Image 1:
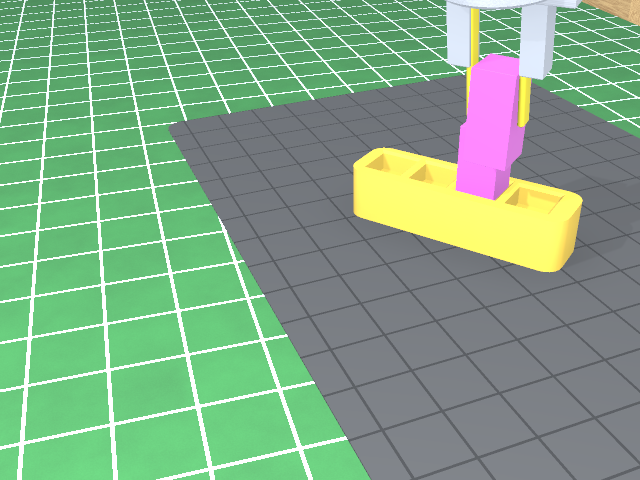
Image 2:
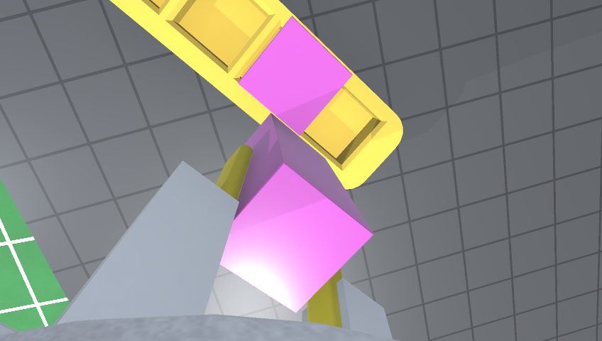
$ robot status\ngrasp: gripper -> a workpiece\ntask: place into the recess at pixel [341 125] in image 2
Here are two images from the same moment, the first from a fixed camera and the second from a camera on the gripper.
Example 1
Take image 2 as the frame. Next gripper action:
Tilt the workpiece's tail end 2 deg up in the image, pivoting on its tip. Shift the workpiece 35.6 mm right and 8.3 mm up in the image. Then push it straight in.
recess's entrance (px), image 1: (533, 198)
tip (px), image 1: (492, 157)
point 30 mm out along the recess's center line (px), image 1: (538, 158)
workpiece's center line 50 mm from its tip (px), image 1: (500, 85)
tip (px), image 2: (275, 163)
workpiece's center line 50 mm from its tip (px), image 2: (285, 218)
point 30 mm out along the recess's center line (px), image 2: (357, 136)
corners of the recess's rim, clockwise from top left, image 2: (339, 81), (382, 121), (342, 165), (298, 128)
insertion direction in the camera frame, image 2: [-0.12, -0.30, 0.95]
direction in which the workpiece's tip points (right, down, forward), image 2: [-0.12, -0.33, 0.94]
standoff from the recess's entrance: 38.0 mm
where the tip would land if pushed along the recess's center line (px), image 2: (271, 142)
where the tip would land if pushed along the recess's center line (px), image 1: (487, 207)
